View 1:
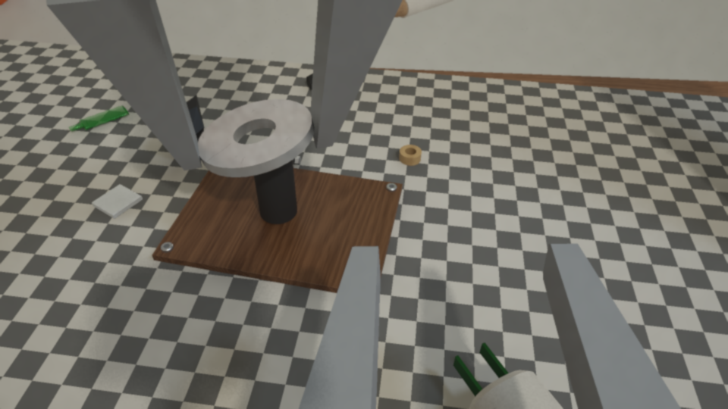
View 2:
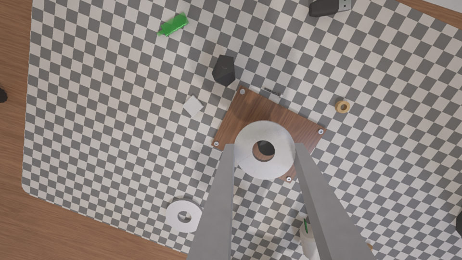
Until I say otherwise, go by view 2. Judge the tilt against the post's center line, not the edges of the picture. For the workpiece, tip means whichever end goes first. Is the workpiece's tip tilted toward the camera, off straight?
No.
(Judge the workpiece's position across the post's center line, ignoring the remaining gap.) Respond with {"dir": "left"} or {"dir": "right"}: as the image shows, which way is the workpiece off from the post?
{"dir": "left"}
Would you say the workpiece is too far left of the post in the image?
Yes
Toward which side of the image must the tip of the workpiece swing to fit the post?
Left
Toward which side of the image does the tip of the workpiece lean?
Right
